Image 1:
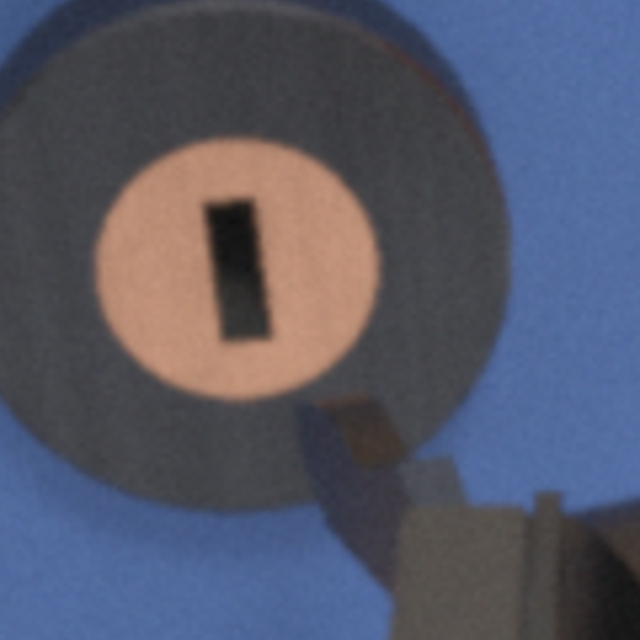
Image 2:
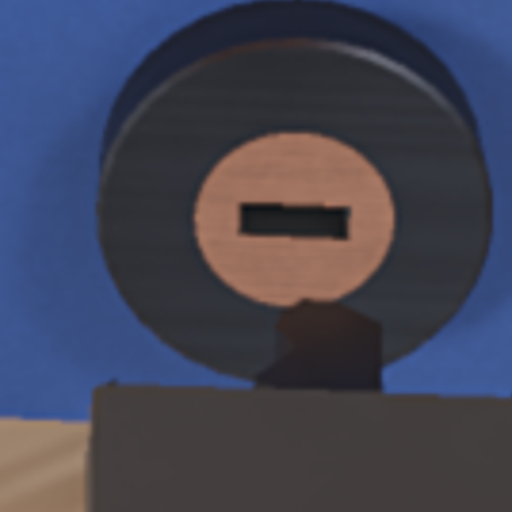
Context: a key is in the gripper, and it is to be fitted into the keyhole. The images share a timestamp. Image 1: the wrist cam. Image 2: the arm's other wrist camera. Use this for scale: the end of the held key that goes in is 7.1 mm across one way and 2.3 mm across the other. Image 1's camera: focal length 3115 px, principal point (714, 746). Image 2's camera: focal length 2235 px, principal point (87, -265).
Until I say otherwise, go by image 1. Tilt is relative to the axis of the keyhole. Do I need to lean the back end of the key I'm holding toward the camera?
No.
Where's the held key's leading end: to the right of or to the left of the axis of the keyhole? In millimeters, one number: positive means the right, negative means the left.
+2.7
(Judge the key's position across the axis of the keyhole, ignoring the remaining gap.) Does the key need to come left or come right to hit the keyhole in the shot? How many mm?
Left, 2.7 mm
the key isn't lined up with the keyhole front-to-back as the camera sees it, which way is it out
back, away from the camera
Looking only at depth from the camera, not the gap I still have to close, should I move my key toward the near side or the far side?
Toward the near side.
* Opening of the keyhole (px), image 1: (238, 271)
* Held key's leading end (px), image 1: (321, 423)
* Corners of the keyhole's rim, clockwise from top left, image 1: (200, 201), (255, 195), (274, 339), (220, 345)
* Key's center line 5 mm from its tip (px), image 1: (358, 461)
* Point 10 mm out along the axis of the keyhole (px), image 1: (249, 361)
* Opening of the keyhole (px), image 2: (294, 220)
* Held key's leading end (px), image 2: (319, 318)
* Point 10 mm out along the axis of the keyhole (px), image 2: (300, 305)
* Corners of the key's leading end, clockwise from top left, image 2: (303, 297), (338, 301), (335, 339), (300, 335)
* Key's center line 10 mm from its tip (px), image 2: (316, 378)
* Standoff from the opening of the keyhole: 15.5 mm
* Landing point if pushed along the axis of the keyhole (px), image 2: (308, 185)
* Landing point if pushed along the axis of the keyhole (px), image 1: (297, 279)
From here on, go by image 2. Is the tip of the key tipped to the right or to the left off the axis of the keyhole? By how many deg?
Right, 3°
